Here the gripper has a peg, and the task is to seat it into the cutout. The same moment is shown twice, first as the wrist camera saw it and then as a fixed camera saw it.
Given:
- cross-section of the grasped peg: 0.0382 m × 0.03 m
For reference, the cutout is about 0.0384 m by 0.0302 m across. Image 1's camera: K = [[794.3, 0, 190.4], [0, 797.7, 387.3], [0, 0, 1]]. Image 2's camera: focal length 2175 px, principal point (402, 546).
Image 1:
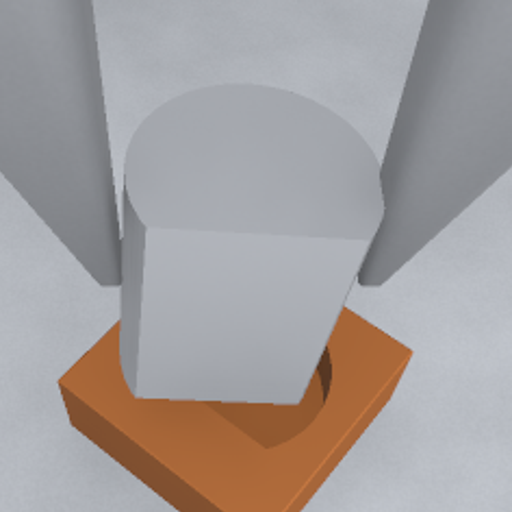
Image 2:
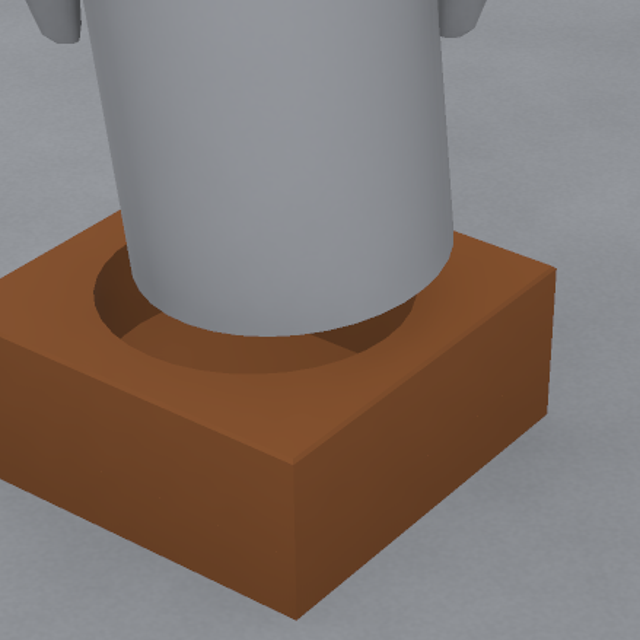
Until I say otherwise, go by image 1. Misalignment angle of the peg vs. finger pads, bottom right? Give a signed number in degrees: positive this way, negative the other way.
-5
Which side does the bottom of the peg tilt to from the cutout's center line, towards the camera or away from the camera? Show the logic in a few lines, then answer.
Bottom at (216, 352)
30 mm back along its center line: (237, 256)
If it were straight, that would be at (221, 260)
The difference has a component of 6.1 px away from the camera
At about 4.97 px/mm, that's 6.1 / 4.97 = 1.2 mm
Its back end leans asin(1.2 / 30) = 2° that way, so its bottom points towards the camera
=> Towards
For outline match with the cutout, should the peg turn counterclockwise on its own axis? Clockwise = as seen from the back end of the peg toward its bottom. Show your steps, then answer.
Across its bottom, its midline runs from (120, 348) to (310, 356)
Matched to the cutout, that would run from (144, 298) to (293, 410)
So it's rolled about 40° counterclockwise
=> No
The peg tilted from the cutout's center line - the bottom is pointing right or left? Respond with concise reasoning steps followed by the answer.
Bottom at (216, 352)
30 mm back along its center line: (237, 256)
If it were straight, that would be at (221, 260)
The difference has a component of 15.9 px right
At about 6.09 px/mm, that's 15.9 / 6.09 = 2.6 mm
Its back end leans asin(2.6 / 30) = 5° that way, so its bottom points left
=> Left
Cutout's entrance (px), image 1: (237, 365)
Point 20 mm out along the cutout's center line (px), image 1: (243, 311)
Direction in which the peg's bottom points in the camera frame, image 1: [-0.09, 0.49, 0.87]
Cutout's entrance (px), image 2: (255, 286)
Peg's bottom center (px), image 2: (292, 245)
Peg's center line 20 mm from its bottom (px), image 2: (273, 91)
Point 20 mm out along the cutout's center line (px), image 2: (250, 133)
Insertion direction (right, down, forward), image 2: [-0.01, 0.80, 0.60]
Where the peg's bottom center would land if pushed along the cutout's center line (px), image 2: (293, 285)
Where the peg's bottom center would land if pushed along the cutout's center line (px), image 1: (215, 365)
